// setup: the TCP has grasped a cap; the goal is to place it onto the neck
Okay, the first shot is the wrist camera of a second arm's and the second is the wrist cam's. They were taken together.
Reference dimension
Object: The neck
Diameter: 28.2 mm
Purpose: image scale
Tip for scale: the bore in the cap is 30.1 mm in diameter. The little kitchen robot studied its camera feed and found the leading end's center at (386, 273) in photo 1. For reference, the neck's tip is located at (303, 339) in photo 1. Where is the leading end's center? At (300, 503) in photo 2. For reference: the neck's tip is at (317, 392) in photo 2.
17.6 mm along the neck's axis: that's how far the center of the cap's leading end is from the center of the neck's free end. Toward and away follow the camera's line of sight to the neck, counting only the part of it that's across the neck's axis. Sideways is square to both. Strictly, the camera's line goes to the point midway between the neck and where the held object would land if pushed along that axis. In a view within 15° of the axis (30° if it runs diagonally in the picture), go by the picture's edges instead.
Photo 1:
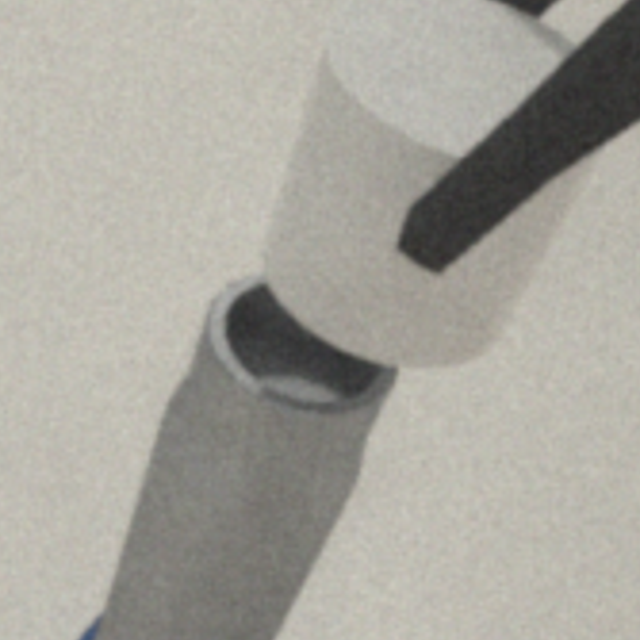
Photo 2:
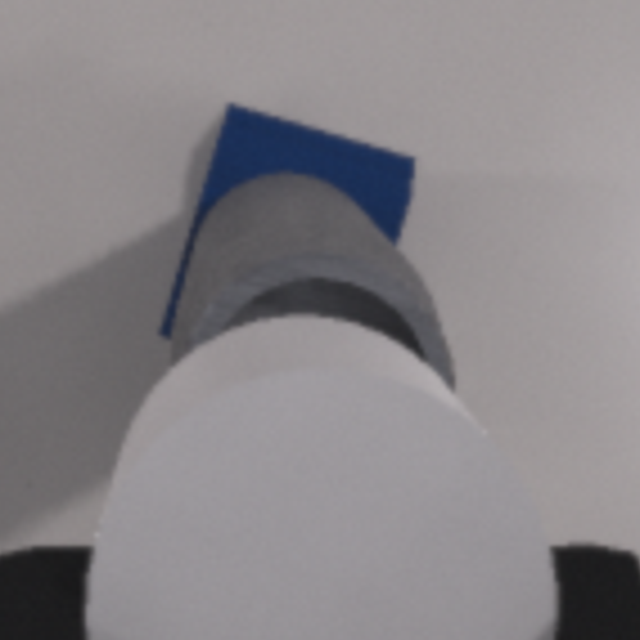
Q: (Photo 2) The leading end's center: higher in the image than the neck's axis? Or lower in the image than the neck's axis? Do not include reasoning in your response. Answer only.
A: Lower

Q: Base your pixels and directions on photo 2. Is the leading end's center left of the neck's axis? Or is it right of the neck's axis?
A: Left

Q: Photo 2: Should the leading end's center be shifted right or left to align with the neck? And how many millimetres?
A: Right, 2.3 mm

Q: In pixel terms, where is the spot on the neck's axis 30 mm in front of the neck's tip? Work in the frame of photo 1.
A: (373, 169)

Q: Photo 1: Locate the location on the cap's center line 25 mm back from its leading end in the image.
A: (456, 109)

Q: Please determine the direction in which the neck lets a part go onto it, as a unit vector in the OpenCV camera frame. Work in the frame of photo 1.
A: [-0.19, 0.61, 0.77]

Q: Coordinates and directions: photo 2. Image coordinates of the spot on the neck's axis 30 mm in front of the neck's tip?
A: (335, 463)

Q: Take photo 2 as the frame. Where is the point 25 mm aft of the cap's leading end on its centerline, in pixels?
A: (318, 585)

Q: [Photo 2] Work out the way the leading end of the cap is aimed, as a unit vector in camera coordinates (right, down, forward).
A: [-0.04, 0.07, 1.00]

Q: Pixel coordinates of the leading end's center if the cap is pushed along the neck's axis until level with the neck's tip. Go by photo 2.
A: (294, 458)

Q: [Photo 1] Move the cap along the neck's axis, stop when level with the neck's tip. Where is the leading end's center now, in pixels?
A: (344, 366)

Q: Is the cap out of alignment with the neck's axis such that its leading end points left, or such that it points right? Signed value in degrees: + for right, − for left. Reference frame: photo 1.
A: +1.1

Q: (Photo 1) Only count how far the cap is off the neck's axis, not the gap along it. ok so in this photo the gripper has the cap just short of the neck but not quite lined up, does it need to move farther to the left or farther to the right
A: farther to the left

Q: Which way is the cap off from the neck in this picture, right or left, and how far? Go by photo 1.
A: Right, 6.7 mm
